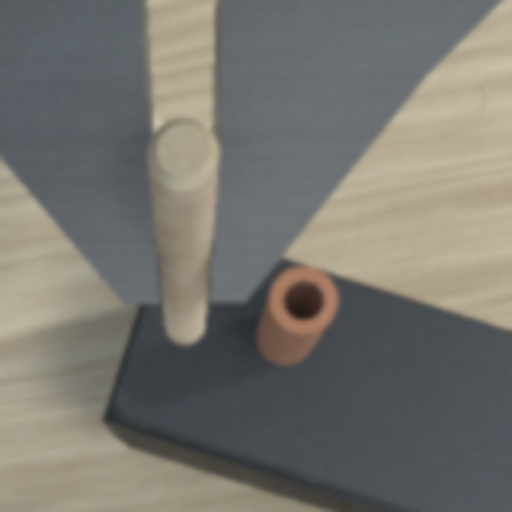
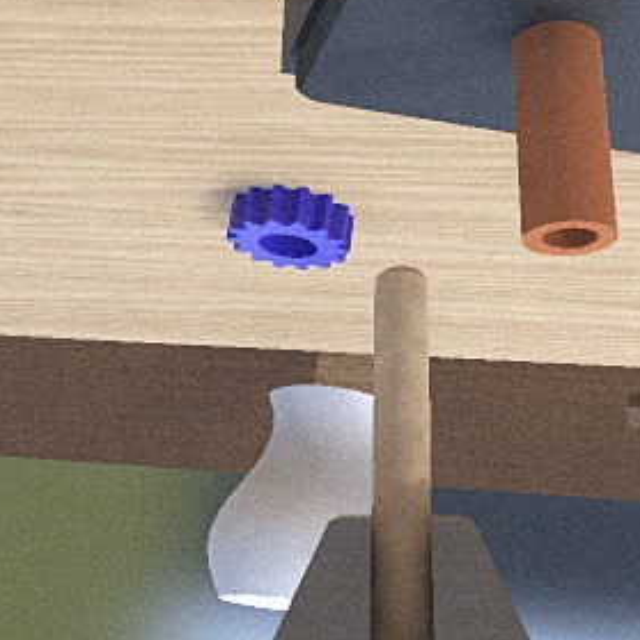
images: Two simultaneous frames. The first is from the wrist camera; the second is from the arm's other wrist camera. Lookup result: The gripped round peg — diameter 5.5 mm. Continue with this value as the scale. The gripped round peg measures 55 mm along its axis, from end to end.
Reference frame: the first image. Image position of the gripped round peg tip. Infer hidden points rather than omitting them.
[185, 325]
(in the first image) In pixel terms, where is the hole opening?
[303, 300]
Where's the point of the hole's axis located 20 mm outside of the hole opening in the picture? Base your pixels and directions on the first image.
[326, 254]
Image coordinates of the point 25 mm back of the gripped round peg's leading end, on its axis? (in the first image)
[184, 271]
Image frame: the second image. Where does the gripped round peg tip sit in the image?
[401, 273]
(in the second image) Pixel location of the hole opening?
[569, 239]
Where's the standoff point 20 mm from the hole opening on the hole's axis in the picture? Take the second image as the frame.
[583, 440]
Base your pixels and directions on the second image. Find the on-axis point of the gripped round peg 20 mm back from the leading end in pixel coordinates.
[401, 472]
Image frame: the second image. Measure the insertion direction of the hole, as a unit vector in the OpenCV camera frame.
[0.00, -0.91, 0.41]
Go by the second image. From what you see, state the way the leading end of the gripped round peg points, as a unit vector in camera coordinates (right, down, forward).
[0.00, -0.91, 0.41]
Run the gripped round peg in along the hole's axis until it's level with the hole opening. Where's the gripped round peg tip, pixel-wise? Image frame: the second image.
[401, 252]
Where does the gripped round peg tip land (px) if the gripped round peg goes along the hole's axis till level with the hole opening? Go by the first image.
[185, 329]
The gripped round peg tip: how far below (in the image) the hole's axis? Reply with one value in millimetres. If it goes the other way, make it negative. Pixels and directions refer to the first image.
4
